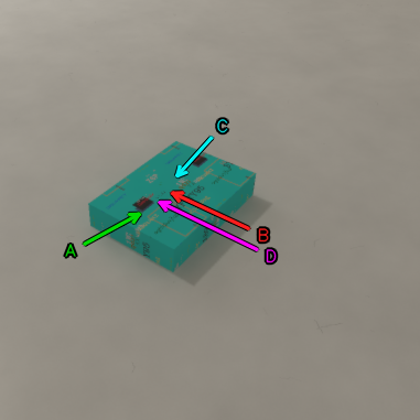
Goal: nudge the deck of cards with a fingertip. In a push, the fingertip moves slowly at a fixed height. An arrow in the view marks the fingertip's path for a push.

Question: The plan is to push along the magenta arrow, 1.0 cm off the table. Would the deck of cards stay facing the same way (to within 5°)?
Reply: No
